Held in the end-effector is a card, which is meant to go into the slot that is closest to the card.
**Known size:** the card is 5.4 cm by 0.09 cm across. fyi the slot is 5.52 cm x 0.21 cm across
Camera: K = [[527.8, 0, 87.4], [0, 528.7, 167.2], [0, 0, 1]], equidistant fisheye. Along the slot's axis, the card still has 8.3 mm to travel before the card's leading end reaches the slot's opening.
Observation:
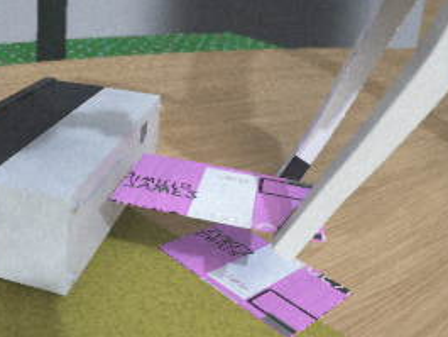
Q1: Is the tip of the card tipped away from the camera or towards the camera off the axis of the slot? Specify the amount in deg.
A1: Away, 0.2 degrees

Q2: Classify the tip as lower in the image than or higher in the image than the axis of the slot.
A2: Higher

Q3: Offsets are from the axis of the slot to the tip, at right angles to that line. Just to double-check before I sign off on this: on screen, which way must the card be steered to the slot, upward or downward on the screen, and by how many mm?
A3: Downward, 3.8 mm

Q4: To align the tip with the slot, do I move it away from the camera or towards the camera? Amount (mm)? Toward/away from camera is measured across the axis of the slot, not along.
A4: Can't tell exactly from this view: probably between 14.0 mm towards and 2.0 mm towards. I'd look again from closer, or from another side.

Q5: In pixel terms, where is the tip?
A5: (128, 174)

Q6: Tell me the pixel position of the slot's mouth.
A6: (105, 178)

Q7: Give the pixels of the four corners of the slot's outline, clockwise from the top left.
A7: (123, 154), (123, 158), (82, 208), (82, 203)

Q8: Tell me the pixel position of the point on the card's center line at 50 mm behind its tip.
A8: (240, 195)

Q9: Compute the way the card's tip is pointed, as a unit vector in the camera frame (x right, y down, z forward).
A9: [-0.94, -0.18, 0.30]

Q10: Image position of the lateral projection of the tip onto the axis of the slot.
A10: (123, 182)

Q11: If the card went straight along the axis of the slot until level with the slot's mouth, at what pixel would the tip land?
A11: (110, 170)
